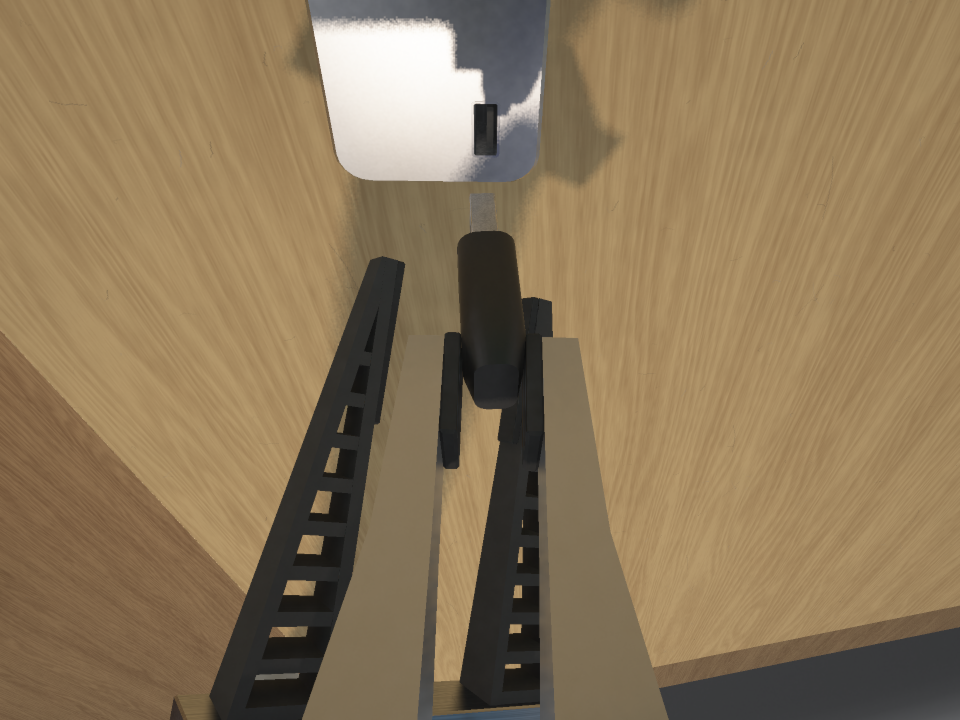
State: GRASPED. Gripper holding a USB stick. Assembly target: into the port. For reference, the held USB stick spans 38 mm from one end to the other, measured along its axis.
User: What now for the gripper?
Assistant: Tilt the USB stick's back end 5 degrees left, pivoting on its tip. Shift the USB stick 0.7 mm closer to the camera. Then guide it straight in.
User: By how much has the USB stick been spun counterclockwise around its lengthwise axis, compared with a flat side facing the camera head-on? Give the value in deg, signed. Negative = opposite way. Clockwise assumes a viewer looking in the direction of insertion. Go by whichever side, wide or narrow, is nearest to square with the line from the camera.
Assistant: -4
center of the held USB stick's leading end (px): (481, 218)
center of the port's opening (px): (485, 130)
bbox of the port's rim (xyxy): [473, 103, 497, 155]
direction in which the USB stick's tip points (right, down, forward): [-0.06, -0.79, 0.61]
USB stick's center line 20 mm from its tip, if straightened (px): (478, 299)
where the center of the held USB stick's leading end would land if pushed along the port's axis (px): (484, 133)
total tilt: 5 degrees
